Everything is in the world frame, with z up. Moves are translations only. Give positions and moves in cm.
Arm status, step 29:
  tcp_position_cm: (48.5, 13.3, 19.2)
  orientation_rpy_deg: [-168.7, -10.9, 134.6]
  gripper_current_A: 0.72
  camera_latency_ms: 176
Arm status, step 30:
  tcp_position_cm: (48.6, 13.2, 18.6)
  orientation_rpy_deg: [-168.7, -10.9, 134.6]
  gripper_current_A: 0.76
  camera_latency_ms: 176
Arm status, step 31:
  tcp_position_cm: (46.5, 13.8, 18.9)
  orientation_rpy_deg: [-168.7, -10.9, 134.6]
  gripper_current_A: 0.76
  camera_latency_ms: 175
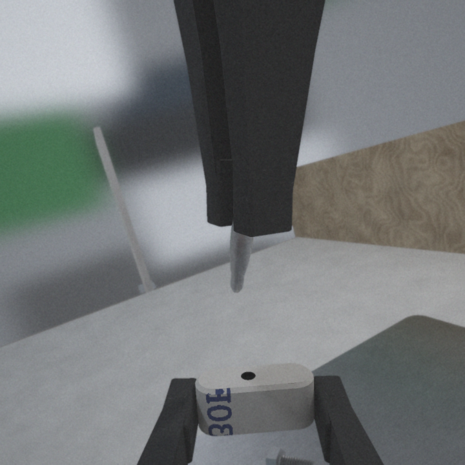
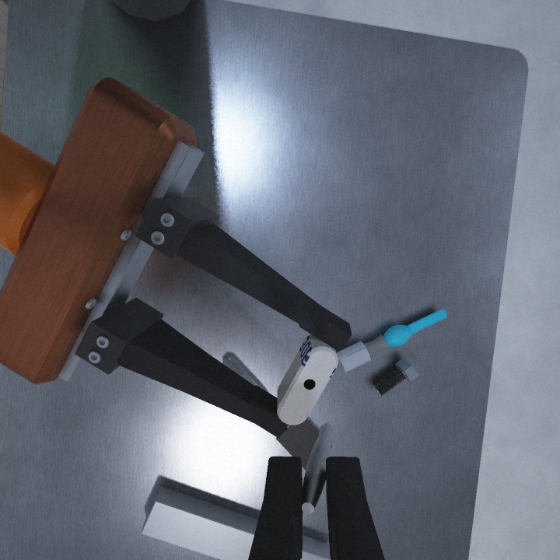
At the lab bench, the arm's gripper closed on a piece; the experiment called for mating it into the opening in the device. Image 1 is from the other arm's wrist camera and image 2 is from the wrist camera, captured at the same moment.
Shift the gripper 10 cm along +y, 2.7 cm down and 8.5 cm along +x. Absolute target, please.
(55.0, 23.8, 16.2)
